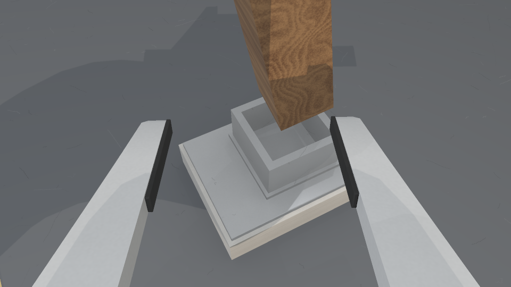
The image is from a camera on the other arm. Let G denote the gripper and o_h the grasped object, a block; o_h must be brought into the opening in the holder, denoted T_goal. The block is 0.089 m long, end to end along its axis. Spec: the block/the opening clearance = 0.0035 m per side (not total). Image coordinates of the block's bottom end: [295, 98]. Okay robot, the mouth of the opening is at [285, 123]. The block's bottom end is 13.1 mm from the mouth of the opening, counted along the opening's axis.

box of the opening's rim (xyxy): [241, 89, 332, 161]
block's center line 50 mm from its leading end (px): [284, 30]
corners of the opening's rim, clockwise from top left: [241, 112], [297, 89], [332, 134], [272, 161]
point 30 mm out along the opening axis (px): [289, 84]
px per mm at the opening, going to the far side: 1.5
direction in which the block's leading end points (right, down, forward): [0.18, 0.48, 0.86]
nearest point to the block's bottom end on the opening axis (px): [287, 107]
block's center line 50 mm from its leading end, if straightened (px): [304, 20]
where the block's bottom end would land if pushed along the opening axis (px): [293, 114]

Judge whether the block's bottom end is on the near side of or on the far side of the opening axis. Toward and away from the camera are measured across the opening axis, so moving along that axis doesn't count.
far side

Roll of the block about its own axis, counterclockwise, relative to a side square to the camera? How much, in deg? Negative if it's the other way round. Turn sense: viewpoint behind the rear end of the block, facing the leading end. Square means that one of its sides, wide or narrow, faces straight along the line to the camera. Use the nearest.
18

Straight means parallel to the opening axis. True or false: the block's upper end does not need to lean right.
false

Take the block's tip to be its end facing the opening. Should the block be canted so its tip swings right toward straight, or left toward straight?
Left

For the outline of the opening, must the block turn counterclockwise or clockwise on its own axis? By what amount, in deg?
counterclockwise, 6°

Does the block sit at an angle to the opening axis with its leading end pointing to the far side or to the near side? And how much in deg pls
far side, 7°

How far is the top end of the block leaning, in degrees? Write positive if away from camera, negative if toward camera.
-7°

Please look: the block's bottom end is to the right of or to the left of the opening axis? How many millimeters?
right, 4 mm
